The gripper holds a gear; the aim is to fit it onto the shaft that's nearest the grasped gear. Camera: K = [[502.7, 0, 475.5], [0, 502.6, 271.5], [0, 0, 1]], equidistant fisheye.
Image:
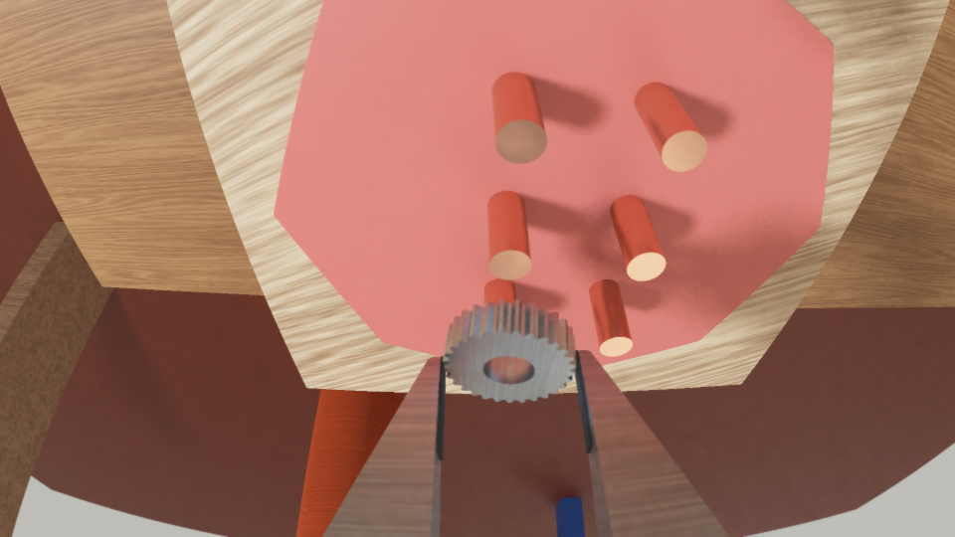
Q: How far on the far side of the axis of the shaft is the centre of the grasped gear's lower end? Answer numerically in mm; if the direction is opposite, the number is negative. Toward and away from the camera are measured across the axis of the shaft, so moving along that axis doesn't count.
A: -0.1

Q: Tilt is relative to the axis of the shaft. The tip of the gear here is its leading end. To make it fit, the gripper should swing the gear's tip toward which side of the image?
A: Left

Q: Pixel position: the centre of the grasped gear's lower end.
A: (510, 340)

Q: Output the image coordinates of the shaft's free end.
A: (510, 265)

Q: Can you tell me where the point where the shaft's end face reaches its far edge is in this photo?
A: (511, 279)

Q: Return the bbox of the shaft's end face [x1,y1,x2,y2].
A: [489, 250, 531, 279]

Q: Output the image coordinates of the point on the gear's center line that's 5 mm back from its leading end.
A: (509, 356)

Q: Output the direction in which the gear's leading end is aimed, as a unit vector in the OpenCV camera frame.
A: [0.09, -0.72, 0.68]

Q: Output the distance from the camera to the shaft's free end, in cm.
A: 15.0 cm

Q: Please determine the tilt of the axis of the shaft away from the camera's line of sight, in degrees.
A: 45.8

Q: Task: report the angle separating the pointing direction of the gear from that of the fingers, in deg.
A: 6.3

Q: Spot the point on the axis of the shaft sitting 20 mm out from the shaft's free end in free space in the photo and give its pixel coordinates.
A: (513, 318)

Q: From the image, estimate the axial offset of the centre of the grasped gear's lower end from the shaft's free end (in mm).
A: 27.4

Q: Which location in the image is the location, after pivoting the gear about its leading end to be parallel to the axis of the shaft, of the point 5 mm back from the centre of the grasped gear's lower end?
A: (511, 356)

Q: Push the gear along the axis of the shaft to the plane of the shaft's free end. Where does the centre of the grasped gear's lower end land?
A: (506, 265)
